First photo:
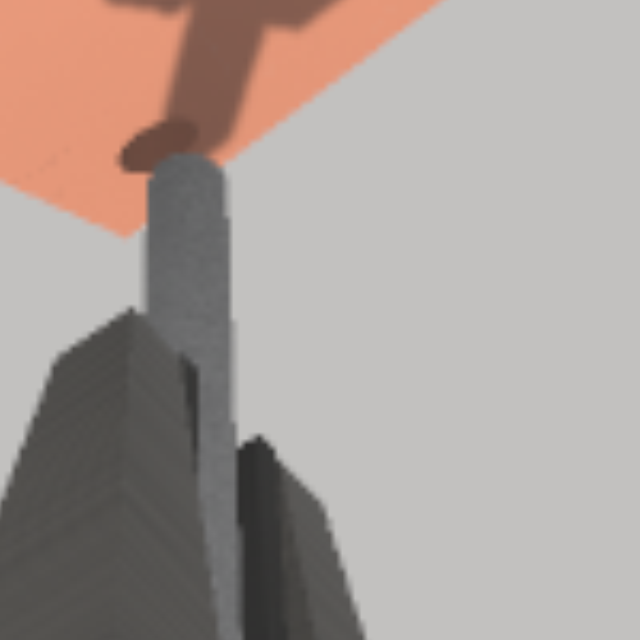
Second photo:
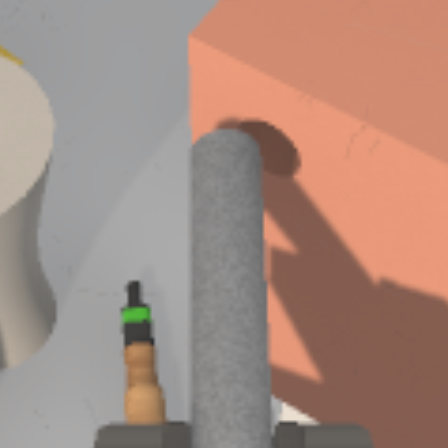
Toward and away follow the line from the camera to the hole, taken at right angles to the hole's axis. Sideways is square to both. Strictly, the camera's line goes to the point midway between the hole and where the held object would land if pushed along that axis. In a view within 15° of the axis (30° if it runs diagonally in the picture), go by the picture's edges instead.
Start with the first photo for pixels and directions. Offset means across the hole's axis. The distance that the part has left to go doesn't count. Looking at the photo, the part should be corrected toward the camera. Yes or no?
Yes
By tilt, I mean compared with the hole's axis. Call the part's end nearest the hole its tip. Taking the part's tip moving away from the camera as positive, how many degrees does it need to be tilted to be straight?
-32°
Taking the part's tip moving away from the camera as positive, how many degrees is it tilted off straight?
32°
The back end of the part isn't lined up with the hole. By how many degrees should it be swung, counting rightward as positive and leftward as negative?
+15°
